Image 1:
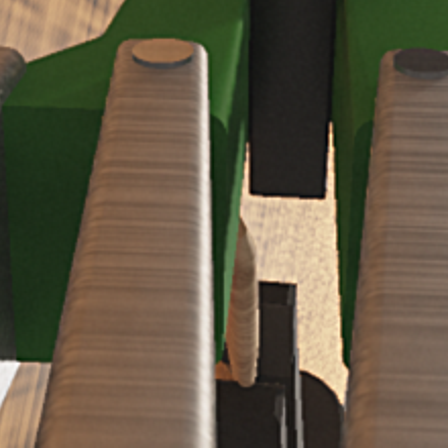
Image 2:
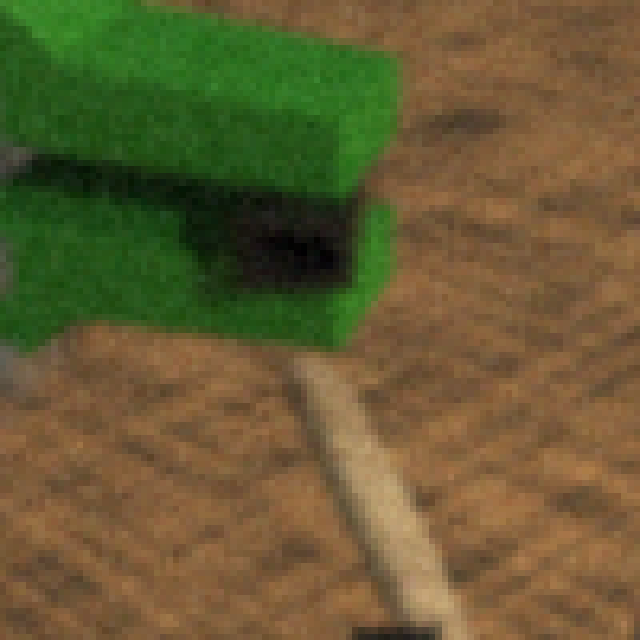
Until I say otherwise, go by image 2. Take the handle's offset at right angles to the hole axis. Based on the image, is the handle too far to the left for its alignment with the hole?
No
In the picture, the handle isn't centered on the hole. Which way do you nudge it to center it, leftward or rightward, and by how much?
Leftward, 4.3 mm
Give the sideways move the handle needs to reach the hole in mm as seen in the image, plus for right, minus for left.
-4.3 mm
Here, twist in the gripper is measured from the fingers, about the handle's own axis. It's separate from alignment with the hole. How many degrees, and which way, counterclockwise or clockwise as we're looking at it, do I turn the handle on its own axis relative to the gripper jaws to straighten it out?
32 degrees counterclockwise
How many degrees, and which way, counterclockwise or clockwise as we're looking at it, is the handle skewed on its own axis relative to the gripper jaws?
32 degrees clockwise
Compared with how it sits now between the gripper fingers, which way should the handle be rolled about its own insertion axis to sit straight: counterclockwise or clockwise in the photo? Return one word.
counterclockwise
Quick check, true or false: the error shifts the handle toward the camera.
False
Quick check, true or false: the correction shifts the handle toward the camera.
True
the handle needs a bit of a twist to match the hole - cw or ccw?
ccw
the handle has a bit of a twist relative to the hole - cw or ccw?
cw
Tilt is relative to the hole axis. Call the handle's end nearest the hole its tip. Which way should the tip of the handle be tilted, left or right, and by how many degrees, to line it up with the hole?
Right, 18 degrees
